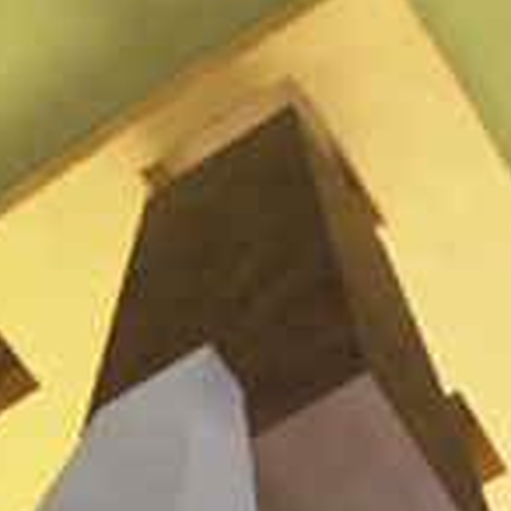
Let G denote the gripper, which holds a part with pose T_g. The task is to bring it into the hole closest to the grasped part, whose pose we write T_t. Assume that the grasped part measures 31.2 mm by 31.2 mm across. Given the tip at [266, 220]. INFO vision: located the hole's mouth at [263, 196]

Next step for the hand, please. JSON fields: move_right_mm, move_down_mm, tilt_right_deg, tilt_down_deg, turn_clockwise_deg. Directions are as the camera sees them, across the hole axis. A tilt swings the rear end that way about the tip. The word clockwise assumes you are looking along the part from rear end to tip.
{"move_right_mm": 0.1, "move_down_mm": 0.1, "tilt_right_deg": 0, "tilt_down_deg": 0, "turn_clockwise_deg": 0}
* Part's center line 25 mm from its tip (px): [270, 263]
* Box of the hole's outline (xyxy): [139, 75, 384, 311]
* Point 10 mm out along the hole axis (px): [265, 210]
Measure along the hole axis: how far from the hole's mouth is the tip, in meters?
Hard to tell when looking along the axis: about 0.0100 to 0.0330 m. A side view would settle it.
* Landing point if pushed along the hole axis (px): [263, 195]
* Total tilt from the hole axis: 0°
